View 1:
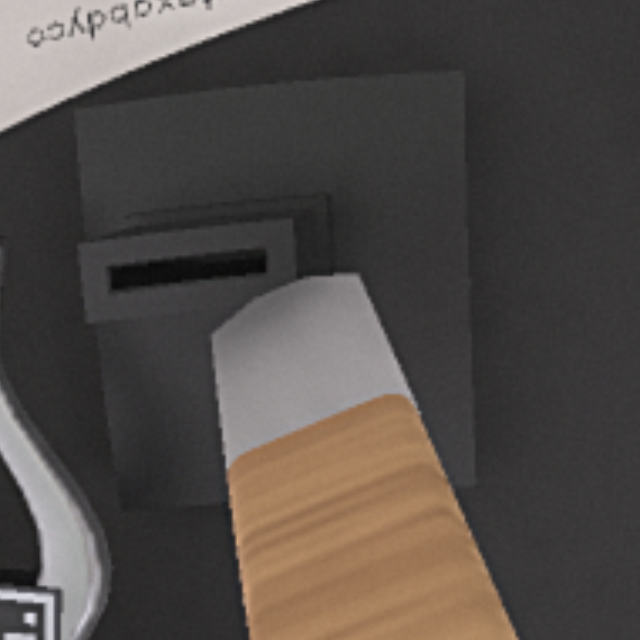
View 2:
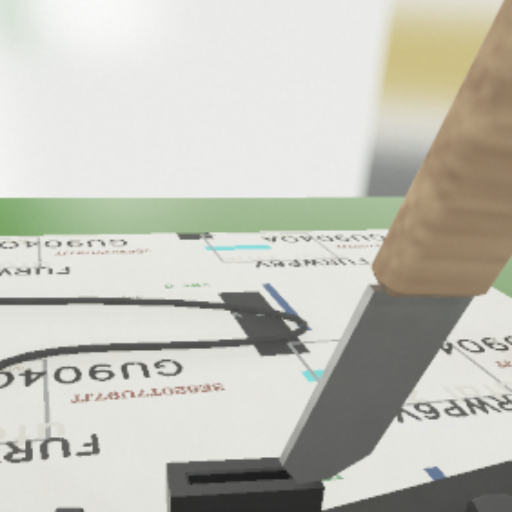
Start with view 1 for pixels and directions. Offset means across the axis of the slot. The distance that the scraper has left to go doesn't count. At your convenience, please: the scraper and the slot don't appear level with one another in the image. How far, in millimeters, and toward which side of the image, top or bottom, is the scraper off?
Toward the bottom, 4.5 mm
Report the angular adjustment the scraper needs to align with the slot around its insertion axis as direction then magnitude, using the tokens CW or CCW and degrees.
CW 16
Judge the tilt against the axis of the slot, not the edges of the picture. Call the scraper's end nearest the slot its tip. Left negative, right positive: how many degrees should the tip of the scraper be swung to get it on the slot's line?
12°
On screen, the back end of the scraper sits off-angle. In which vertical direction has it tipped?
Down
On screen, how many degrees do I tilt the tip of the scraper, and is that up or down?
14°, down
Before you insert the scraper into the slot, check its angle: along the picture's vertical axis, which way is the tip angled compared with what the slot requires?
Up
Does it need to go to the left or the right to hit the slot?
left
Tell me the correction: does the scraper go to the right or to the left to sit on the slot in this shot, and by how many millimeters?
To the left, 14.9 millimeters
